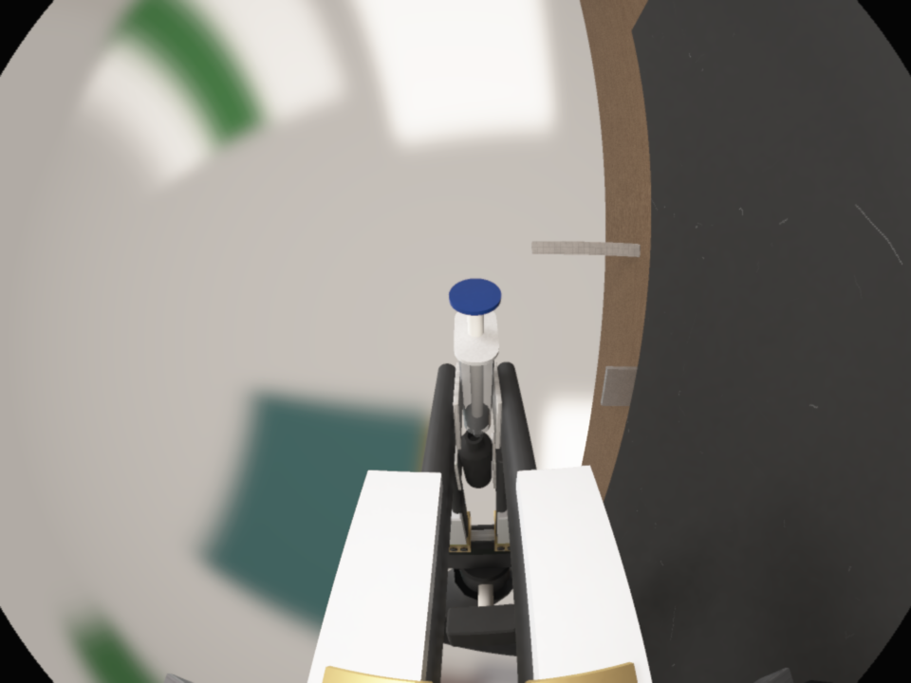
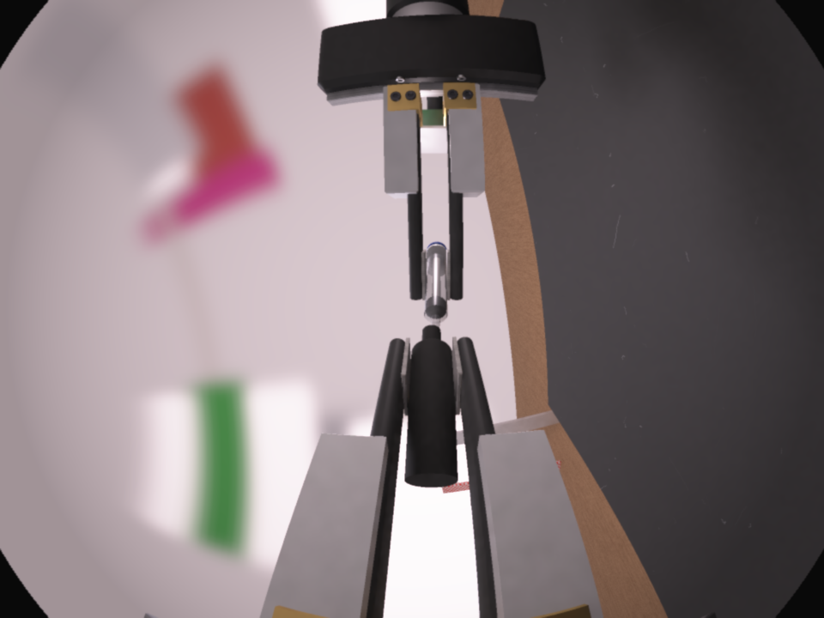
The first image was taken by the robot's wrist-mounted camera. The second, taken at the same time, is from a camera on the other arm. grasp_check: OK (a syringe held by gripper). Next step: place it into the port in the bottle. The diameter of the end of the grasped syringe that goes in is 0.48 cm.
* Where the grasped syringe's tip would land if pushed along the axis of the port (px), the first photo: (477, 435)
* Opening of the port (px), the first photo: (473, 435)
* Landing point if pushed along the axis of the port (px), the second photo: (435, 331)
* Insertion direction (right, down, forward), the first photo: [0.09, 0.63, 0.77]
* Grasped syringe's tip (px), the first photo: (477, 433)
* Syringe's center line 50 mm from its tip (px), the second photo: (436, 275)
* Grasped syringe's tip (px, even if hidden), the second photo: (435, 328)
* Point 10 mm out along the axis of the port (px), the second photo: (431, 317)
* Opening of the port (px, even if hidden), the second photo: (431, 331)
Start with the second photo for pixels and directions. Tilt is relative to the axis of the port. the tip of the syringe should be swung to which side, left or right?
right
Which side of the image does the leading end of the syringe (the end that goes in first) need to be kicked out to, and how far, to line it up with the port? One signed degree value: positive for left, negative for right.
-1.8°
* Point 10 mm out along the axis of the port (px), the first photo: (472, 426)
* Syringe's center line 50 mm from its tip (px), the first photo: (476, 370)
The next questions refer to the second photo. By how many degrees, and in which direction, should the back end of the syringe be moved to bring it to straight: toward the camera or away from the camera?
3.0°, toward the camera
